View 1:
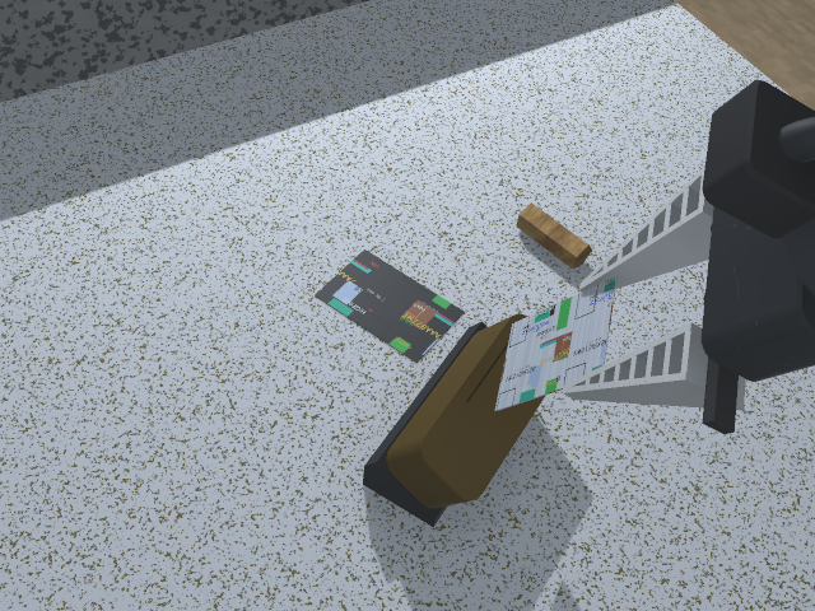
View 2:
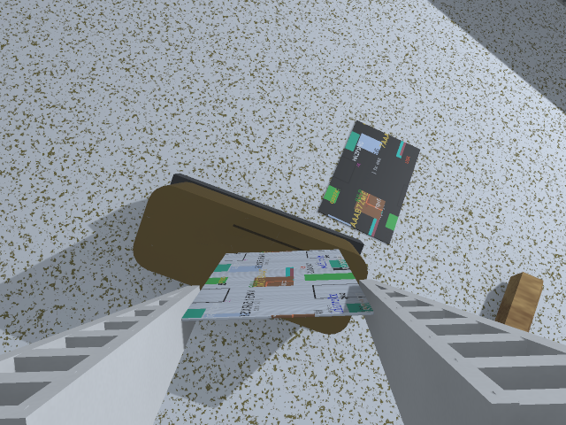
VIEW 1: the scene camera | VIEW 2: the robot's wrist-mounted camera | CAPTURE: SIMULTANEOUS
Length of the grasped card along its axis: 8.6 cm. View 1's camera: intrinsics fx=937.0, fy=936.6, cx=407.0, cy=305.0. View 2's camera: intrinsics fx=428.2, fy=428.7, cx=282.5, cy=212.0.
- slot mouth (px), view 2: (283, 243)
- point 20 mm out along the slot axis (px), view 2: (283, 252)
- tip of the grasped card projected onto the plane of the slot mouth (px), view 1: (493, 371)

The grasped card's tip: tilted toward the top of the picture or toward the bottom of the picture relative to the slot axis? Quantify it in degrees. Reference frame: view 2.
0°
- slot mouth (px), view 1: (490, 368)
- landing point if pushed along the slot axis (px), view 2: (282, 247)

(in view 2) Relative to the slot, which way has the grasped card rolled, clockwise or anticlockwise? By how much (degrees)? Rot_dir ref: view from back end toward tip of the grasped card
anticlockwise, 23°
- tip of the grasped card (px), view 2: (282, 252)

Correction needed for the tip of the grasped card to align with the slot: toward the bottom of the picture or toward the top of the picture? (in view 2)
up

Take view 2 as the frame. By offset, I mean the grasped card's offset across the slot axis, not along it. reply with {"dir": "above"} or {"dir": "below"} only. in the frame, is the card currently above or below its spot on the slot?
{"dir": "below"}
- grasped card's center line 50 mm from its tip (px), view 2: (280, 281)
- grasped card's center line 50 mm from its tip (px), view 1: (561, 343)

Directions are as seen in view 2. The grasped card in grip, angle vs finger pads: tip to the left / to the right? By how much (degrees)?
0°
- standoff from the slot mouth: 10.3 mm
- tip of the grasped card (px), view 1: (504, 366)

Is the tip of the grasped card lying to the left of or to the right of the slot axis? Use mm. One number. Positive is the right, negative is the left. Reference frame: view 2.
-0.7

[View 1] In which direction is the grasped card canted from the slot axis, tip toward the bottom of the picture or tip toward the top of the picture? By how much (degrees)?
0°

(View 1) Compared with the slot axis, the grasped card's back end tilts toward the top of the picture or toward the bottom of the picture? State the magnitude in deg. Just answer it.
0°

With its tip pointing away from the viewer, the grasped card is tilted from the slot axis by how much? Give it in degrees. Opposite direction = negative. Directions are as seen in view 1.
0
